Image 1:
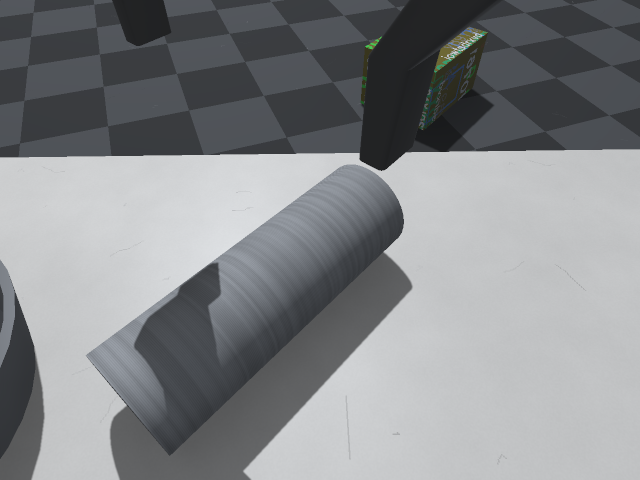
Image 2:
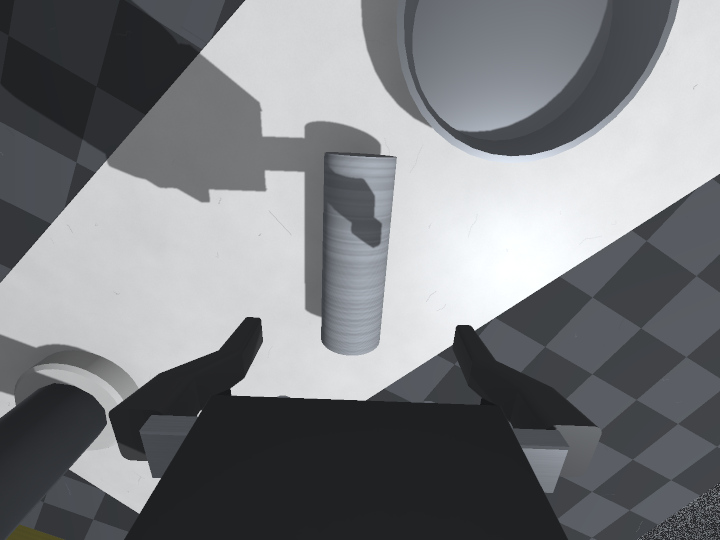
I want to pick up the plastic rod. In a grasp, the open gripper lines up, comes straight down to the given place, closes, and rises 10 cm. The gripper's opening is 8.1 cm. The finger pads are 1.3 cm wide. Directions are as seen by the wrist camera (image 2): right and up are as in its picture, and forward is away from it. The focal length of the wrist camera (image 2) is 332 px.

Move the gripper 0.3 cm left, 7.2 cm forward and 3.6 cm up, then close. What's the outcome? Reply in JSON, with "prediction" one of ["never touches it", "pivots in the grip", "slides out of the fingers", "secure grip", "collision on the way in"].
{"prediction": "secure grip"}

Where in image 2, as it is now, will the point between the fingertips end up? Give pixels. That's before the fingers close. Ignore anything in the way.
(354, 256)

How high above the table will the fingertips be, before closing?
2.2 cm

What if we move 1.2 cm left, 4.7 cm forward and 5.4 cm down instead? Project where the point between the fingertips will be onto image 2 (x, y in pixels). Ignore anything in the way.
(337, 413)

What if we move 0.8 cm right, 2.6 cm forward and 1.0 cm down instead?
(373, 343)
